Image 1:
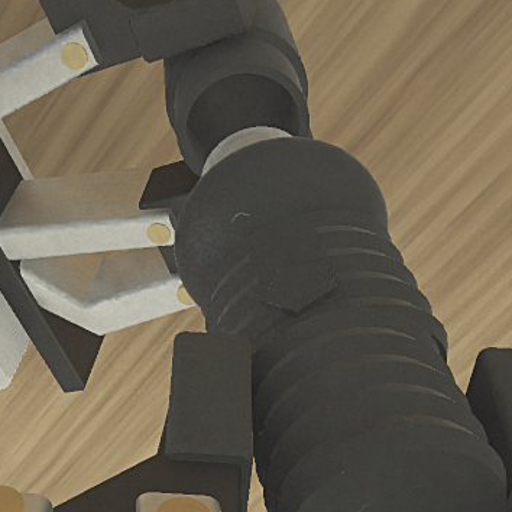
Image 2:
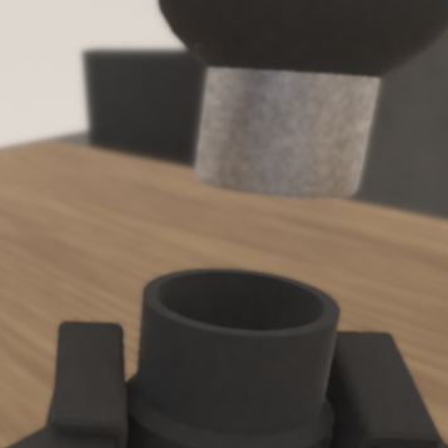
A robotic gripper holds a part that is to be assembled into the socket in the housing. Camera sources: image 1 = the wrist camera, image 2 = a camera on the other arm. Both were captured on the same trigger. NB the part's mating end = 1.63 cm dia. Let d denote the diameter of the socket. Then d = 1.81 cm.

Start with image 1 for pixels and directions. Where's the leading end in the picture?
(254, 175)
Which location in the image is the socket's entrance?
(242, 129)
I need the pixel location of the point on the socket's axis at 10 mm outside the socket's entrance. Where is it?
(248, 157)
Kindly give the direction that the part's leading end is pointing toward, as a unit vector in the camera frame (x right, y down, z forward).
[-0.08, -0.64, 0.77]
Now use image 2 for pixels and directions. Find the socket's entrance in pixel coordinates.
(239, 298)
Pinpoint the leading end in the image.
(273, 186)
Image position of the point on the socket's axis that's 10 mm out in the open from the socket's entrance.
(250, 208)
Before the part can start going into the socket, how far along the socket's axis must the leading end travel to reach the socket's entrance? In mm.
12.4 mm
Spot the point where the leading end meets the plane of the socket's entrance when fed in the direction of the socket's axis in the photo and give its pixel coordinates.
(257, 299)
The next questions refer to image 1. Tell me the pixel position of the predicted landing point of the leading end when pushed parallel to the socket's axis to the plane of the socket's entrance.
(246, 140)
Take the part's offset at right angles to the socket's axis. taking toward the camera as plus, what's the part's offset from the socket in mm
-2.0 mm
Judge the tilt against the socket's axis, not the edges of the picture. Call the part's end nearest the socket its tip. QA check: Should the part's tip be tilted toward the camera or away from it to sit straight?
The tip should be tilted 2° away from the camera.
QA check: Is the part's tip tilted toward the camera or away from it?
The tip is tilted 2° toward the camera.
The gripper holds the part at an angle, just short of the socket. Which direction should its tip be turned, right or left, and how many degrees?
Right, 5 degrees
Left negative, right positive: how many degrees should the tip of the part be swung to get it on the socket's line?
5°
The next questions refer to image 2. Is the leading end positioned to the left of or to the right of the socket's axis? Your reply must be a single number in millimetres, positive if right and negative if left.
2.0
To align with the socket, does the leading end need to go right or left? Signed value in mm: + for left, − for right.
2.0
